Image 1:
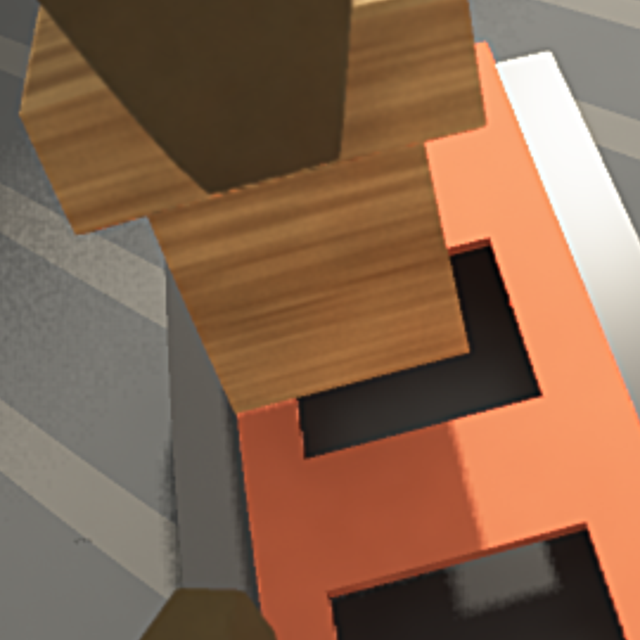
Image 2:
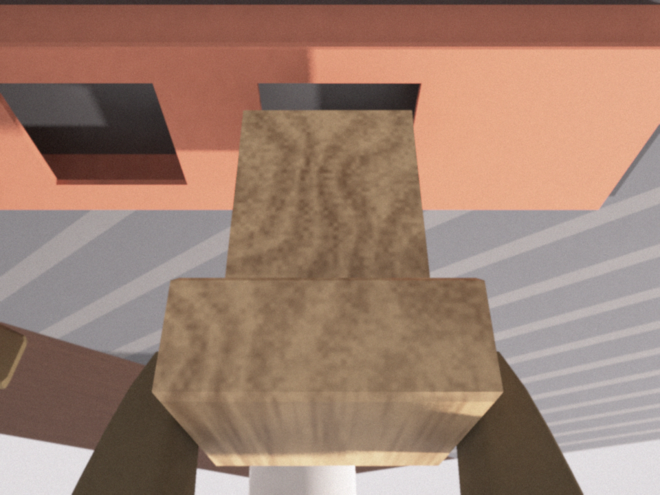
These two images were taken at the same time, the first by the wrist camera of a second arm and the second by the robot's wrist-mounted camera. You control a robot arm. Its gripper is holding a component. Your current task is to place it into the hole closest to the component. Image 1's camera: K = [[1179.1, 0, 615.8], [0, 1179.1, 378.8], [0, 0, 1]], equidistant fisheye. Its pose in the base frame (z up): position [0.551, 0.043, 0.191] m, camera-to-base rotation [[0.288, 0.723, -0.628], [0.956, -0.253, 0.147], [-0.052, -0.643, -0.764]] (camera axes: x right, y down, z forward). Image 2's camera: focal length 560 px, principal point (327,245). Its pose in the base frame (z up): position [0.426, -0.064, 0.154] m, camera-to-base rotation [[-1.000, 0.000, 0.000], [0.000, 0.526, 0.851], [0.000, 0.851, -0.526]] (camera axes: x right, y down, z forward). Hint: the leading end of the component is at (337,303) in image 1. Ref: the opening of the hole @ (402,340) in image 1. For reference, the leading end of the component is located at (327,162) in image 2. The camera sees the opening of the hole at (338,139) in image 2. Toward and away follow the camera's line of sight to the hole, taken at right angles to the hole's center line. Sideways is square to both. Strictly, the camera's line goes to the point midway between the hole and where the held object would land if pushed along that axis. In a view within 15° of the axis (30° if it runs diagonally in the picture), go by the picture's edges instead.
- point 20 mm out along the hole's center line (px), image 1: (376,246)
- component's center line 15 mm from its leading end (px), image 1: (313,227)
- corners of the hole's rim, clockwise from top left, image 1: (279,291), (489,237), (543,396), (304,459)
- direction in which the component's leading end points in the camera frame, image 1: [0.05, 0.64, 0.76]
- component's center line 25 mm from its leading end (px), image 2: (327,259)
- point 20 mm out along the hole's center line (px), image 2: (338,205)
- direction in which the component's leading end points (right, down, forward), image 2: [0.00, -0.85, 0.53]
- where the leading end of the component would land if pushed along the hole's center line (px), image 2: (327,117)
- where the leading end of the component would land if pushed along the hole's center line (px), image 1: (357,365)

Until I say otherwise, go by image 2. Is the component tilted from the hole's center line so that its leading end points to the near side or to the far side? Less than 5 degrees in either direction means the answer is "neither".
neither

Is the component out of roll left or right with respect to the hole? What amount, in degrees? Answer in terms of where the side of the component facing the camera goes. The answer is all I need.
0 degrees

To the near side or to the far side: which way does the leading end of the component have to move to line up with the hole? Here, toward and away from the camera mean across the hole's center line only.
far side

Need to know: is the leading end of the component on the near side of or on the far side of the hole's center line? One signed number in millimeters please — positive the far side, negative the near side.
-7.7

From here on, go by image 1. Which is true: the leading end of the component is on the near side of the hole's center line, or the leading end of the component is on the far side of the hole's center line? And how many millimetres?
near side, 2.1 mm

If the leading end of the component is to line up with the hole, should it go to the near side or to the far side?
far side

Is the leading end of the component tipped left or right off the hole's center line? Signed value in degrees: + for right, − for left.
0

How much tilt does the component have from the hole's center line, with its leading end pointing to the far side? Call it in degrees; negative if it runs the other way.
0
